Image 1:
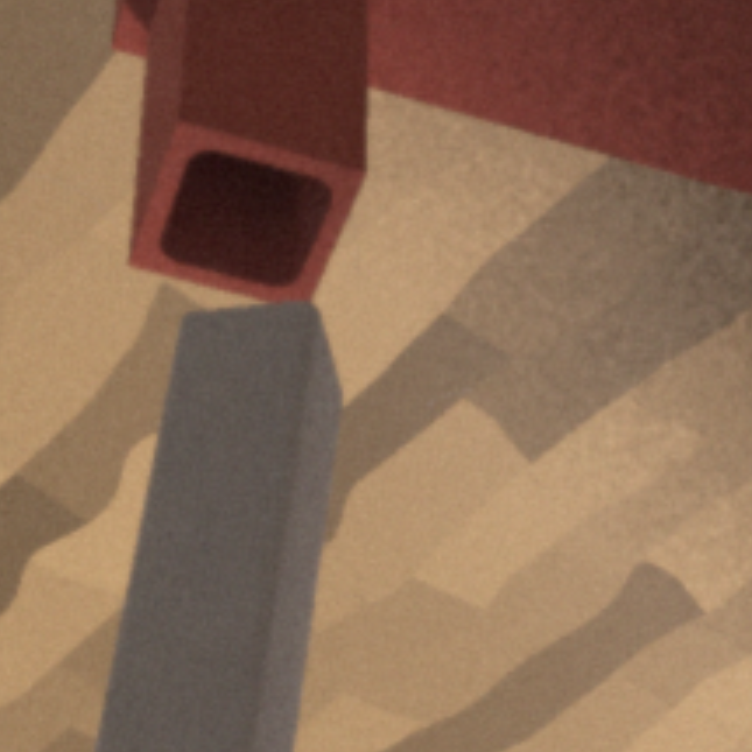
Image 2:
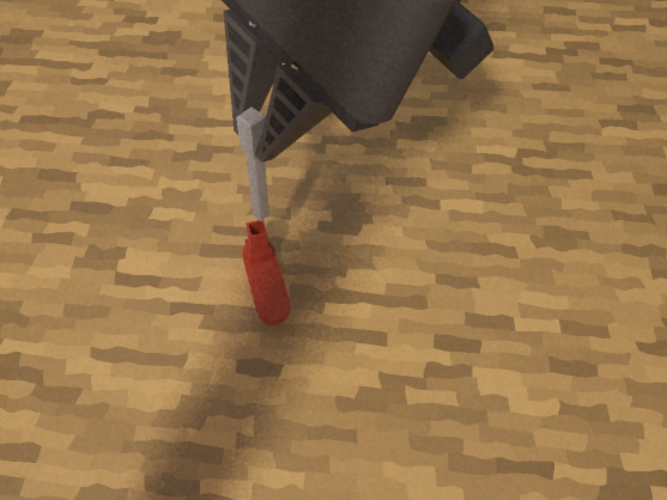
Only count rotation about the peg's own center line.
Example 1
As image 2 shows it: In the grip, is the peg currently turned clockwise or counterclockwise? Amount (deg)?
10° counterclockwise

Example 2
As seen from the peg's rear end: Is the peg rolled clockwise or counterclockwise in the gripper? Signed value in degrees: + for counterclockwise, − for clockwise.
10

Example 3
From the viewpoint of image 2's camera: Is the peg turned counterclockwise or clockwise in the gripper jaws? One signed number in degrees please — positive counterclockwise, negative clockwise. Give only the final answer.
10
